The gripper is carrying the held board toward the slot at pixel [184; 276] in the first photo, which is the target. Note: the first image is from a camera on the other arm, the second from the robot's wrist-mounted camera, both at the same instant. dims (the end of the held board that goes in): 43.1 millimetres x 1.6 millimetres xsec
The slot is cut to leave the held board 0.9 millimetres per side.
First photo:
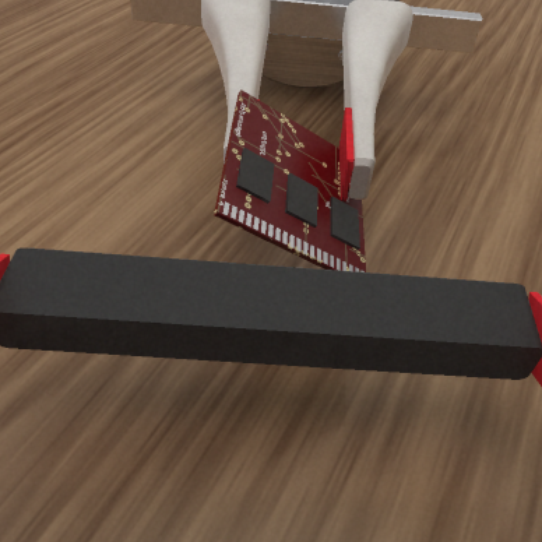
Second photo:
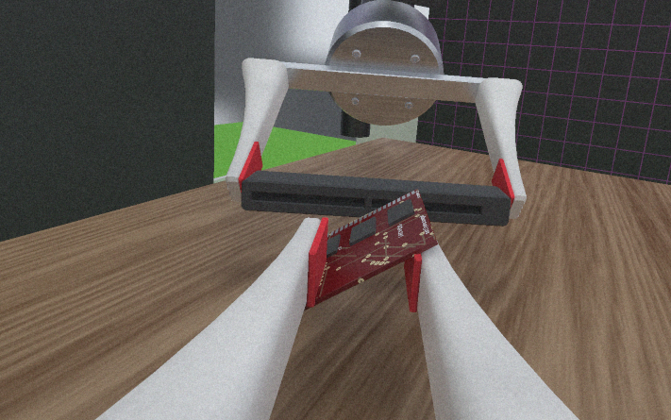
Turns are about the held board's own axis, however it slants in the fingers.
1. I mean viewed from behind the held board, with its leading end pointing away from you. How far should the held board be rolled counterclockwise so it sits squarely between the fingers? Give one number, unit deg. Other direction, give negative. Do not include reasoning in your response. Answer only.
-32
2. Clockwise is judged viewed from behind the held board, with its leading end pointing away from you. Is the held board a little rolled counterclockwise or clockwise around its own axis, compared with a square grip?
Counterclockwise
